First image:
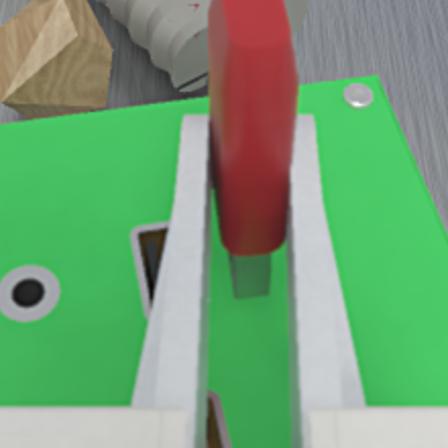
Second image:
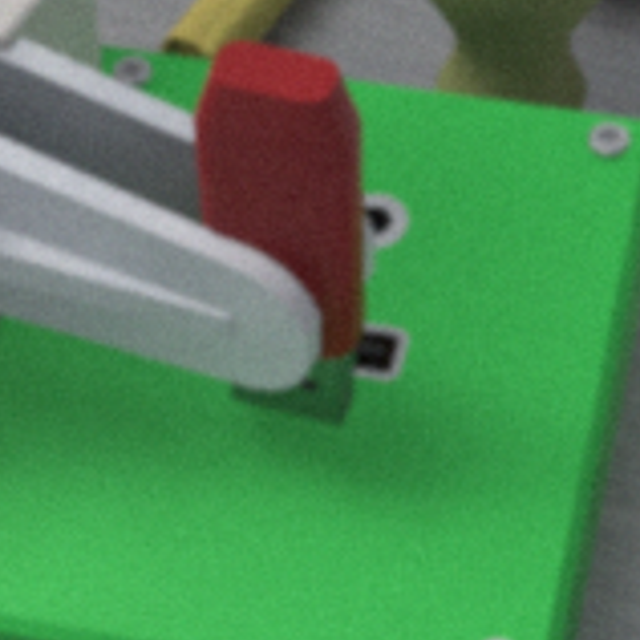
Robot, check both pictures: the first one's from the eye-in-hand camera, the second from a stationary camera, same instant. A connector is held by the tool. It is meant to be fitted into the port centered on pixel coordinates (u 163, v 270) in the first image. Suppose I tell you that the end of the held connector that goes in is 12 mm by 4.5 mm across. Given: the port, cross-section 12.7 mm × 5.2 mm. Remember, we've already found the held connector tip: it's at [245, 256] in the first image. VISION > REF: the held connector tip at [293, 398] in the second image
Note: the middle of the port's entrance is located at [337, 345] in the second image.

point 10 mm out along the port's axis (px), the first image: [165, 227]
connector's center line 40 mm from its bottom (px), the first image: [252, 45]
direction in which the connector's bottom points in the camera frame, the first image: [-0.02, 0.70, 0.71]
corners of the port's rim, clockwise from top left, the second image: [285, 317], [401, 335], [391, 374], [274, 355]
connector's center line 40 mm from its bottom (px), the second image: [277, 118]
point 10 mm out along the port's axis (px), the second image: [333, 287]
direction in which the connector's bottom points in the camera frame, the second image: [0.03, 0.63, 0.78]
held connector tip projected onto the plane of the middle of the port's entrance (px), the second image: [295, 419]
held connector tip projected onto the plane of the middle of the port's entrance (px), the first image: [242, 271]
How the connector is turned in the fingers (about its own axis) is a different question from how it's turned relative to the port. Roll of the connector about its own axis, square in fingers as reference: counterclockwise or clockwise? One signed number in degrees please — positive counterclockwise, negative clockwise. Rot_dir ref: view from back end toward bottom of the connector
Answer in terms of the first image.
9
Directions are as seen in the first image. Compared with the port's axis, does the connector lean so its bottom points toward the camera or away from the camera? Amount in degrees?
away, 1 deg
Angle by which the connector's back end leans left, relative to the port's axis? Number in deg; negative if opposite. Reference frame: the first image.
4
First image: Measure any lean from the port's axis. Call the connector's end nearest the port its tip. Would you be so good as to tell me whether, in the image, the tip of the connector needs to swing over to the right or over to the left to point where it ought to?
It needs to swing 4° over to the left.
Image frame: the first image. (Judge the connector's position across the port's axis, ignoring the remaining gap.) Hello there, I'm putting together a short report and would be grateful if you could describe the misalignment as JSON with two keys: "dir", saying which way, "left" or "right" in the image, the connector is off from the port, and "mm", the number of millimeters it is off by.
{"dir": "right", "mm": 10.3}
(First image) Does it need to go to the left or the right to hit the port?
left
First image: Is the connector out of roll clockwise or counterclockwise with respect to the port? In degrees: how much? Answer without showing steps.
clockwise, 5 deg
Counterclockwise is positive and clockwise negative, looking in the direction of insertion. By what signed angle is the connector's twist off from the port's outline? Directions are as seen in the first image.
-5°
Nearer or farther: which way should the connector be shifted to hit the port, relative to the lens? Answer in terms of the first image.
Nearer
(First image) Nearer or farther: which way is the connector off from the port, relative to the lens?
Farther
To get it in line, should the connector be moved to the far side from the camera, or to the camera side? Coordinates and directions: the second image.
To the far side from the camera, 9.0 mm.
